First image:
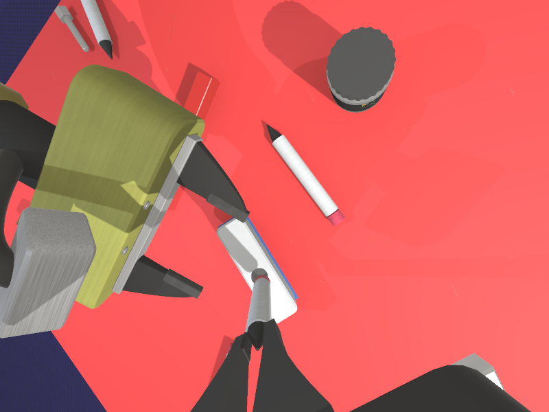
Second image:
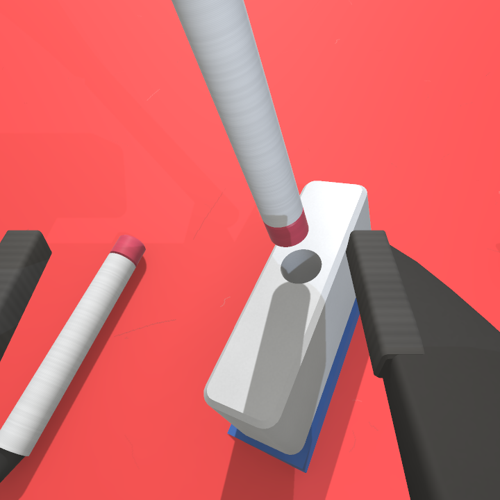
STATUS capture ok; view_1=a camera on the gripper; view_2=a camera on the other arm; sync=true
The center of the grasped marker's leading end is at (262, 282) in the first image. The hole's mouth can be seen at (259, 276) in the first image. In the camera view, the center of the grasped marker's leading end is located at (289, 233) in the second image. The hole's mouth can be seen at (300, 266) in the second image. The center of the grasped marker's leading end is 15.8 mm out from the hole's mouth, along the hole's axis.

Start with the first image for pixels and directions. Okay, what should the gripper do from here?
Move the grasped marker 2.8 mm left and 1.2 mm toward the top of the picture. Then slide it straight in.
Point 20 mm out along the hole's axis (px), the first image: (258, 282)
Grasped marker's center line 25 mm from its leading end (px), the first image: (261, 291)
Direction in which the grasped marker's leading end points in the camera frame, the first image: [0.00, 0.00, 1.00]
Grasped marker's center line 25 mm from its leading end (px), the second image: (270, 179)
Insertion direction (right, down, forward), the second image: [0.29, 0.59, 0.75]
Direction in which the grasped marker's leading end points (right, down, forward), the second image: [0.29, 0.59, 0.75]
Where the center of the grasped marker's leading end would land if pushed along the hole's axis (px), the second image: (298, 259)
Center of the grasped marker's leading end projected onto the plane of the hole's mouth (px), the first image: (262, 277)

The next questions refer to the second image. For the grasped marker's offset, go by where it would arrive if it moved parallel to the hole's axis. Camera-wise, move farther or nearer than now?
Nearer

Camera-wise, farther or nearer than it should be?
Farther
